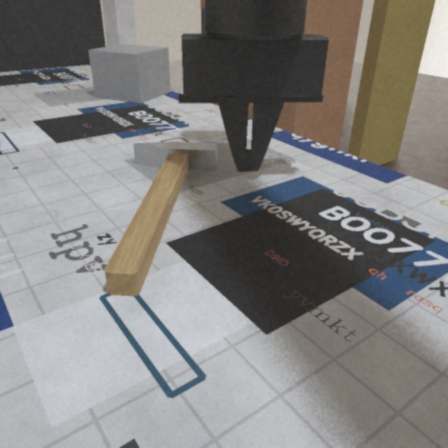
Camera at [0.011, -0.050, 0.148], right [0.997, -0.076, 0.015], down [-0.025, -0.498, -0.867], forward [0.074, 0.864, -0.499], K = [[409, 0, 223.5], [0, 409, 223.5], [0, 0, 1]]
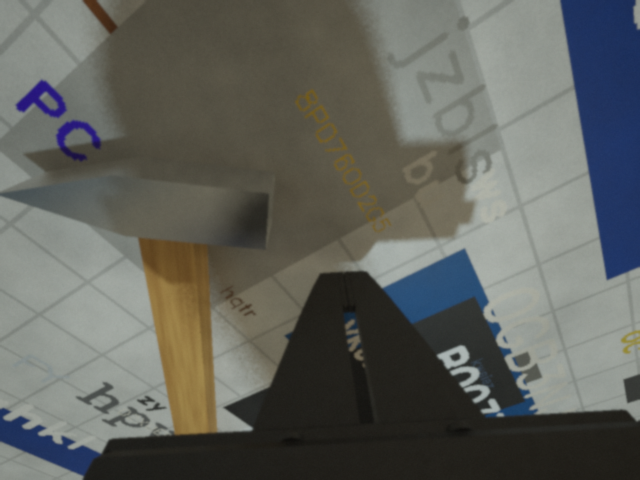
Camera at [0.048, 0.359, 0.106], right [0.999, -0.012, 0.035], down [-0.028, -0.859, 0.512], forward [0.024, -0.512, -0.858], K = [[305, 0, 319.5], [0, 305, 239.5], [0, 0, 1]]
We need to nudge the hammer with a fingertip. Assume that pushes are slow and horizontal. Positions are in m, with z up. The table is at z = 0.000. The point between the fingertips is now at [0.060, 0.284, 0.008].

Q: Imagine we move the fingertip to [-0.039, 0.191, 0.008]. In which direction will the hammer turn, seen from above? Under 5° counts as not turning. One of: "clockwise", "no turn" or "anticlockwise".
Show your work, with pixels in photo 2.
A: The push goes from [343, 274] to [160, 415].
In photo 2, it goes mostly left.
The center of mass is at [178, 233].
The push's line passes below the center of mass.
Pushing left, below the center of mass, turns it clockwise.
Answer: clockwise

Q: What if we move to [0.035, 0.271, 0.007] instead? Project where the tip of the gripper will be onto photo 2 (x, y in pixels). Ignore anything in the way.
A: [284, 299]

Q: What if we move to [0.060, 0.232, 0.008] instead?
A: [340, 360]
